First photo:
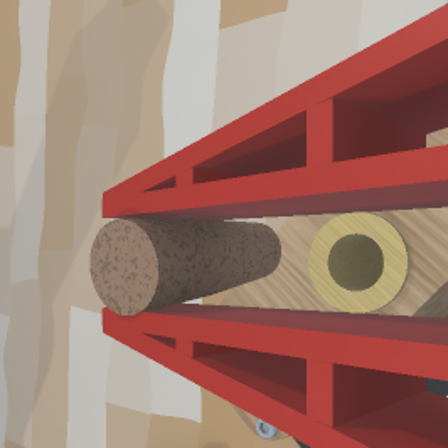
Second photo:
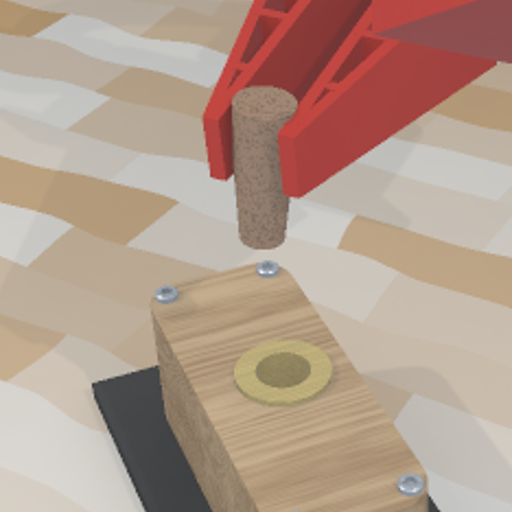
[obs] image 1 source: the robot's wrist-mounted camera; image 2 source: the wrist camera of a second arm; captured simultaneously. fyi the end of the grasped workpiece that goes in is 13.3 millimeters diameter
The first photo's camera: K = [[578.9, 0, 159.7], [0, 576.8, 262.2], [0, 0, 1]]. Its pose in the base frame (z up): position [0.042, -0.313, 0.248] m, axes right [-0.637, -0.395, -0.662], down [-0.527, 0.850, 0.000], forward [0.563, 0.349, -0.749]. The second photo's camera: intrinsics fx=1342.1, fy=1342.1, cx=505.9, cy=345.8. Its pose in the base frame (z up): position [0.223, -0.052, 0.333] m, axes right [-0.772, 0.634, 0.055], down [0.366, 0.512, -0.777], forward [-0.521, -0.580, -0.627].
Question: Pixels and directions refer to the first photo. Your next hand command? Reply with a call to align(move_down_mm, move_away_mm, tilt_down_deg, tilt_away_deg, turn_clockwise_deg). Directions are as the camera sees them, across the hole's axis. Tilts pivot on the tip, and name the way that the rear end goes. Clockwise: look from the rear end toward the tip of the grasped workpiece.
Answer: align(2.3, -1.8, -5, 0, 0)
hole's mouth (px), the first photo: (355, 262)
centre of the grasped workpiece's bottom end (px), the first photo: (256, 250)
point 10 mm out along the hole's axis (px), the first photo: (337, 262)
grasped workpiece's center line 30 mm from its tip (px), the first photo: (150, 264)
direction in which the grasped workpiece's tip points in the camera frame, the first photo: [0.66, -0.09, 0.74]
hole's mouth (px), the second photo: (283, 369)
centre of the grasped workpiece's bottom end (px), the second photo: (262, 236)
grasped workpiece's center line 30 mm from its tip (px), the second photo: (264, 126)
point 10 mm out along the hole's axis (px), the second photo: (281, 339)
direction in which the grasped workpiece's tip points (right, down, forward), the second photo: [-0.13, 0.75, 0.65]
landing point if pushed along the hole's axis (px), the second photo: (271, 371)
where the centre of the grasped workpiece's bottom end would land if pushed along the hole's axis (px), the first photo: (348, 253)
